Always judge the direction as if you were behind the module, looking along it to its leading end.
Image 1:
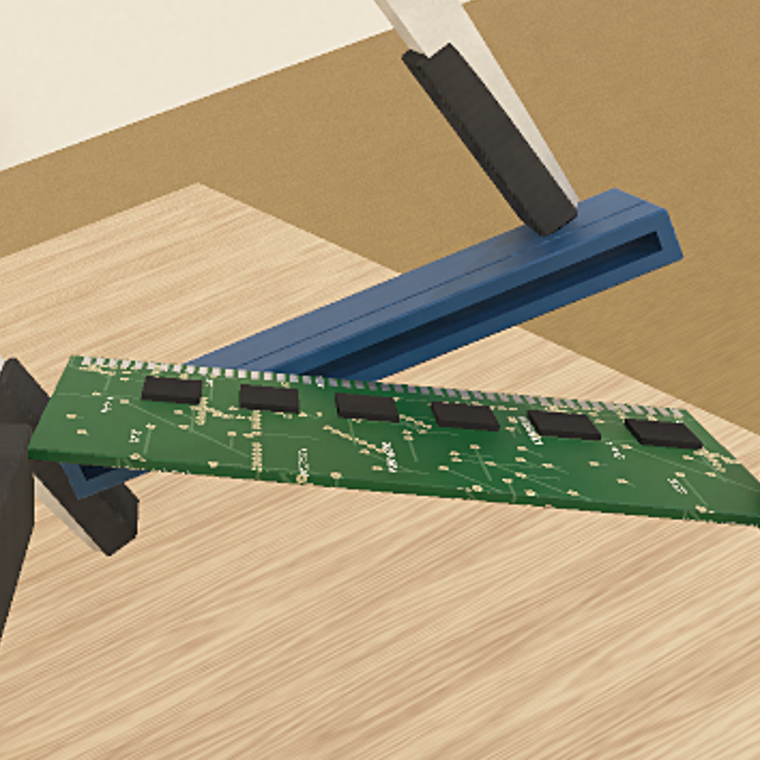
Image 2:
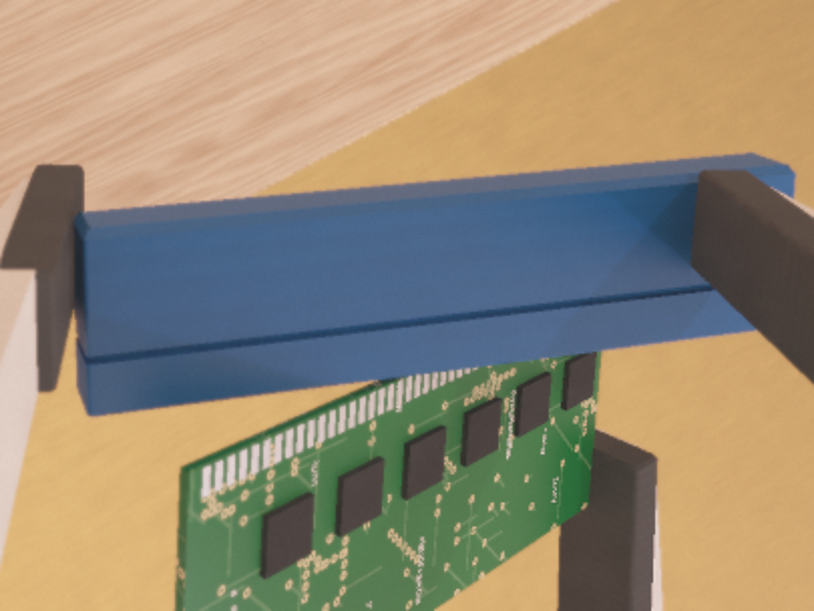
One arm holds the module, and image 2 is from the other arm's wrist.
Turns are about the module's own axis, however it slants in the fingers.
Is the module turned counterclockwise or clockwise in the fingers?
clockwise
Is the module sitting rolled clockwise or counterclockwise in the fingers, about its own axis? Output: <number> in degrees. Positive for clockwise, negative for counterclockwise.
+4
